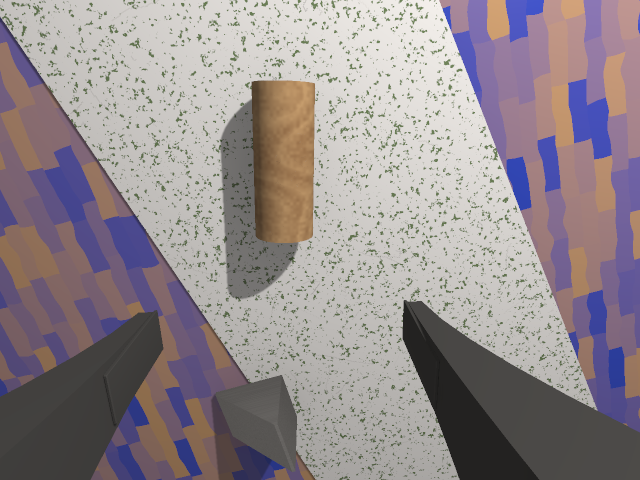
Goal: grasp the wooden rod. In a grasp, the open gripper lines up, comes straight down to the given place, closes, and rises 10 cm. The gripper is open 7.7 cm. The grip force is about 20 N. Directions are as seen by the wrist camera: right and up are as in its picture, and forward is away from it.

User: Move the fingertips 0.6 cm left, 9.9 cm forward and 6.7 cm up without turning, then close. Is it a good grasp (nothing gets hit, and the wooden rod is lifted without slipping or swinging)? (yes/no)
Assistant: yes

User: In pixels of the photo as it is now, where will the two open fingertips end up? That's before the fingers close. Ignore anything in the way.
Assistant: (219, 170) and (357, 165)

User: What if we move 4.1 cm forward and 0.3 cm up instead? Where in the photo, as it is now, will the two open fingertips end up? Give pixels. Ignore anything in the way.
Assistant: (199, 301) and (383, 294)

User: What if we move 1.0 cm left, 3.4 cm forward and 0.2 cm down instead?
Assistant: (168, 316) and (360, 308)

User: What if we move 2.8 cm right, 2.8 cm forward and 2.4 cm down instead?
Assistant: (262, 375) and (460, 367)

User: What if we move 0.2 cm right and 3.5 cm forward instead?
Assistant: (198, 310) and (389, 302)
